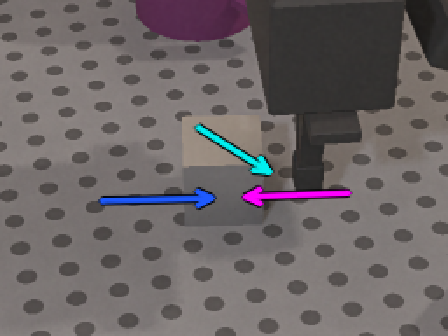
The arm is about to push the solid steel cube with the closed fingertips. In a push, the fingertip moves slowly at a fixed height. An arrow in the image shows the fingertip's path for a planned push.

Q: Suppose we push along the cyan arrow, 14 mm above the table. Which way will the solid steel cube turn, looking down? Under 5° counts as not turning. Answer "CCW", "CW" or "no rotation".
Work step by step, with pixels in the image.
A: The push goes from (198, 127) to (268, 171).
In the image, it goes mostly right.
The center of mass is at (222, 170). Projected to the push's height, it's at (222, 177).
The push's line passes above the center of mass.
Pushing right, above the center of mass, turns it clockwise.
Answer: CW
